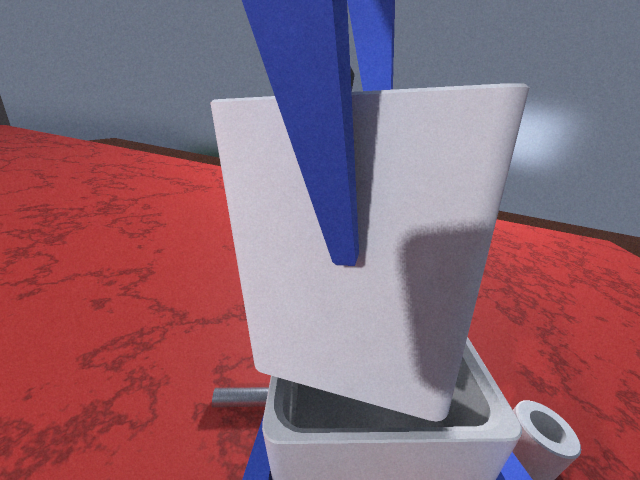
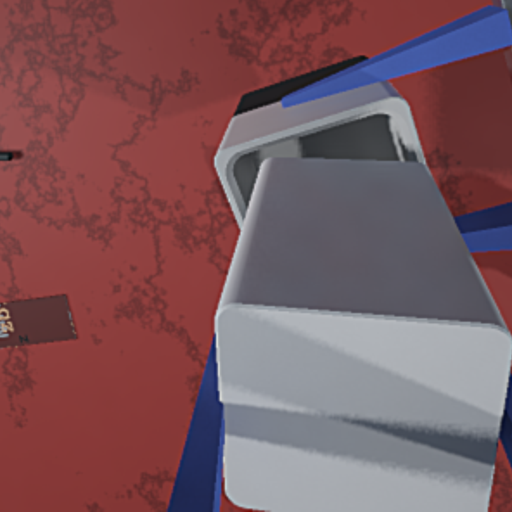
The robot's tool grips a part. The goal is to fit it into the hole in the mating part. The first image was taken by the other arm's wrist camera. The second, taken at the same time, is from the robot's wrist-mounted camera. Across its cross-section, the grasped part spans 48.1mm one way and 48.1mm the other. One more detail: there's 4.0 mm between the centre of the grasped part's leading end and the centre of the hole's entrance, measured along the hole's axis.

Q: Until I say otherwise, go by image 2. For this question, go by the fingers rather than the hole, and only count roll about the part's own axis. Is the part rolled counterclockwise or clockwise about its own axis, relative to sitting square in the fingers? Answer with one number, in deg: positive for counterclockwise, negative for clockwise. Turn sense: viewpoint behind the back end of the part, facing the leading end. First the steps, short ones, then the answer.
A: Across its leading end, its midline runs from [262, 227] to [424, 236]
Square in the fingers, that would run from [262, 228] to [424, 236]
So it's rolled about 0°
So: 0
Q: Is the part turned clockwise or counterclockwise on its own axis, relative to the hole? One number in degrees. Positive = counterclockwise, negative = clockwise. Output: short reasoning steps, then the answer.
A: Across its leading end, its midline runs from [262, 227] to [424, 236]
Matched to the hole, that would run from [266, 249] to [421, 213]
So it's rolled about 19° clockwise
So: -19
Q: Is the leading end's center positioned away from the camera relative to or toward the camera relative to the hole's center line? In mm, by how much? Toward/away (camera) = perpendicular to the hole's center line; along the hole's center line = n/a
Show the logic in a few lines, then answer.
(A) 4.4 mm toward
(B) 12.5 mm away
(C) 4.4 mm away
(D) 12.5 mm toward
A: Image 2: leading end at [341, 232], hole at [334, 212]
Image 1: leading end at [358, 327], hole at [372, 336]
Let g be the gap along the axis, d the offset away from image 2's camera, and s the offset to the right in image 2
s ≈ 0.9 mm
In image 2 it looks 5.8 mm out along the axis: 0.48 g + 0.88 d - 0.01 s = 5.8
In image 1 it looks 1.9 mm out along the axis: 0.69 g - 0.06 d - 0.72 s = 1.9
Solving: g = 4.1 mm, d = 4.4 mm
So: C
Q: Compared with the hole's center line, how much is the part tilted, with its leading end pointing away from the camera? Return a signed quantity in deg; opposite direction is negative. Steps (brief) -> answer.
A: Leading end at [341, 232]
50 mm back along its center line: [349, 369]
If it were straight, that would be at [364, 365]
The difference has a component of 3.6 px away from the camera
At about 4.14 px/mm, that's 3.6 / 4.14 = 0.9 mm
Its back end leans asin(0.9 / 50) = 1° that way, so its leading end points toward the camera
So: -1
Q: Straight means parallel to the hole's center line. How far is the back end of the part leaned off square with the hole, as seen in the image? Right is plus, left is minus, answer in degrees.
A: -4°
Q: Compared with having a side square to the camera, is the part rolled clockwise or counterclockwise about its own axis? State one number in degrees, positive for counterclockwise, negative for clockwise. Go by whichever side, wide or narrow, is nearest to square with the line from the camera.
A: -5
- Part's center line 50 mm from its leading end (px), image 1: [365, 160]
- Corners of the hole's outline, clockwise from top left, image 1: [296, 286], [426, 285], [503, 421], [278, 424]
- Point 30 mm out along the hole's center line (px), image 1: [380, 254]
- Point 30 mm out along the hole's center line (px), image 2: [344, 272]
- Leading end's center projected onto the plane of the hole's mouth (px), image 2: [340, 225]
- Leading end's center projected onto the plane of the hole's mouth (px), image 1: [358, 336]
